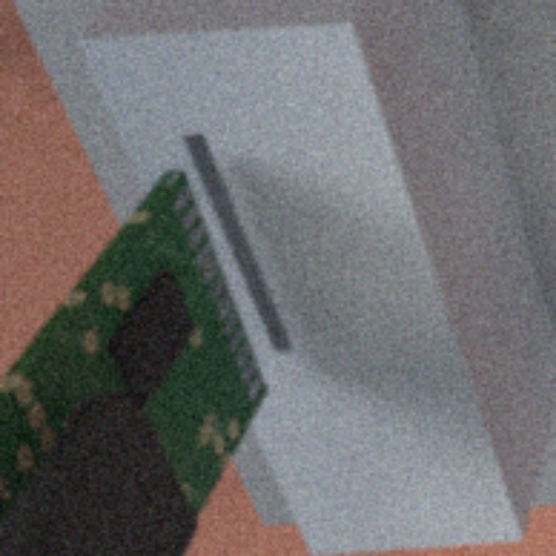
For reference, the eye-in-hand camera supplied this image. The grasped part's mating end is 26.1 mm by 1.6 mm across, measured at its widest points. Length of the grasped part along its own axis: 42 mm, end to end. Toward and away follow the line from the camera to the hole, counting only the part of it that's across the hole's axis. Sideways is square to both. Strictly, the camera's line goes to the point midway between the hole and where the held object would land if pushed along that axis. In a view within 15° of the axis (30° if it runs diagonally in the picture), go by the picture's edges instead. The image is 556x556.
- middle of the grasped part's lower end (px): (220, 285)
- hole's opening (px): (241, 249)
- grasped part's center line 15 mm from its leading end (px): (160, 377)
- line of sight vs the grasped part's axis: 40°
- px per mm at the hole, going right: 11.0
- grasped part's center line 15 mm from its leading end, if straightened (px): (163, 381)
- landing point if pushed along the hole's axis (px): (237, 256)
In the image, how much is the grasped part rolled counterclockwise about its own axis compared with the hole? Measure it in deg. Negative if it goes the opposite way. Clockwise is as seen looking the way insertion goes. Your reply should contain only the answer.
-1
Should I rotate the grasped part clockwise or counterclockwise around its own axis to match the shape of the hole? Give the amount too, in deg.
counterclockwise, 1°
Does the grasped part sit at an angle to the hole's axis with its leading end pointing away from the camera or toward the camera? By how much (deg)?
away, 2°
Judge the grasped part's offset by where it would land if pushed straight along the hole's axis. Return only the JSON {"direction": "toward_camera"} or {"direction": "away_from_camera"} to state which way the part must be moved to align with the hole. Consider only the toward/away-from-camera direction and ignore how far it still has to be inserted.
{"direction": "toward_camera"}
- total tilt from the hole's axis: 2°
